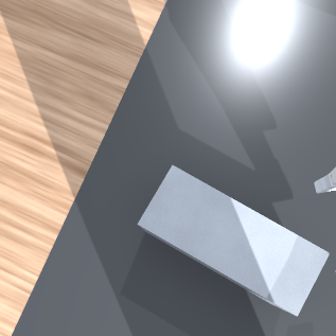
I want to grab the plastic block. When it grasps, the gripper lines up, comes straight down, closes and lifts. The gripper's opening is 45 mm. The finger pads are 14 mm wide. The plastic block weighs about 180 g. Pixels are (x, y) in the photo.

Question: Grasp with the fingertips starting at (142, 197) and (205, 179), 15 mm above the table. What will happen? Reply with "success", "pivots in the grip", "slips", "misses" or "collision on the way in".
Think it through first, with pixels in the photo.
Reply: Way in: clear.
The fingers overlap it by 34 mm from their tips.
They meet a corner or a slope.
That's too steep for friction to hold.
Answer: slips
